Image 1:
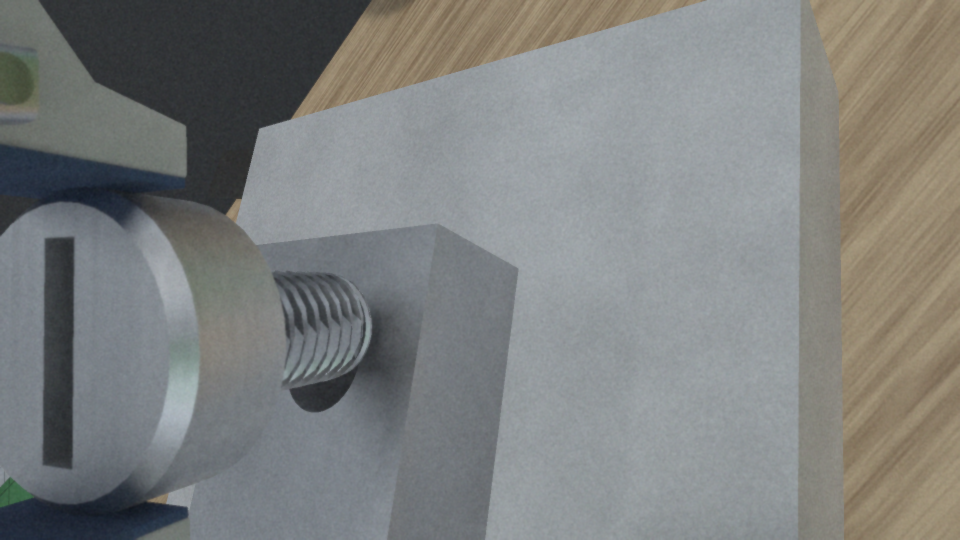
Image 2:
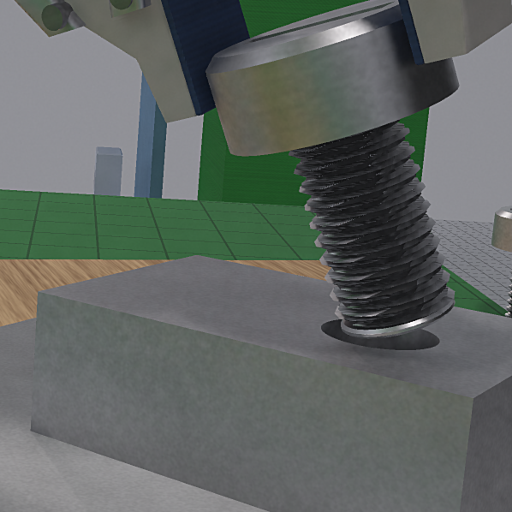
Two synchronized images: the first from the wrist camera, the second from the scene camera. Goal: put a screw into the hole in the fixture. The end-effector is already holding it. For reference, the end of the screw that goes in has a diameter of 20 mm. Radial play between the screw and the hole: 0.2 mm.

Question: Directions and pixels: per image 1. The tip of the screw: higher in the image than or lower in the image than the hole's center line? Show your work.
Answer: Tip at (328, 325), hole at (322, 359)
Gap along the axis ≈ 5.2 mm
Pushed straight in, it lands at (349, 331)
Its miss has a component of 33.8 px up in the image
Scale that way ≈ 5.27 px/mm
Offset = 33.8 / 5.27 = 6.4 mm
Answer: Higher
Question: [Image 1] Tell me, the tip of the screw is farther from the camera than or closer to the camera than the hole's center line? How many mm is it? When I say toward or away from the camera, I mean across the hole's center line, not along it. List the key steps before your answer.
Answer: Image 1: tip at (328, 325), hole at (322, 359)
Image 2: tip at (398, 316), hole at (379, 333)
Let g be the gap along the axis, d the offset away from image 1's camera, and s the offset downward in image 1
s ≈ -6.4 mm
In image 1 it looks 0.7 mm out along the axis: 0.76 g + 0.64 d + 0.02 s = 0.7
In image 2 it looks 3.2 mm out along the axis: 0.97 g + 0.21 d + 0.13 s = 3.2
Solving: g = 5.2 mm, d = -4.9 mm
Answer: Closer, 4.9 mm
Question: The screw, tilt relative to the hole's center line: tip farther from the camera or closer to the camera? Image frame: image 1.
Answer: Farther
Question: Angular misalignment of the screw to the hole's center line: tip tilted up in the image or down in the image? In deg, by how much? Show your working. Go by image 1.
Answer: Tip at (328, 325)
50 mm back along its center line: (70, 350)
If it were straight, that would be at (34, 234)
The difference has a component of 100.8 px down in the image
At about 8.47 px/mm, that's 100.8 / 8.47 = 11.9 mm
Its rear end leans asin(11.9 / 50) = 14° that way, so its tip points up in the image
Answer: Up, 14°
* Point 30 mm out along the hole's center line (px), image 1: (180, 323)
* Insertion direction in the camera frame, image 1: [0.57, 0.29, 0.76]
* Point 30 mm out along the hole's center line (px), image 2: (397, 165)
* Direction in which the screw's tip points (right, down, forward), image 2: [0.31, 0.93, 0.18]
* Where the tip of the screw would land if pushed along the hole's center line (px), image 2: (395, 346)
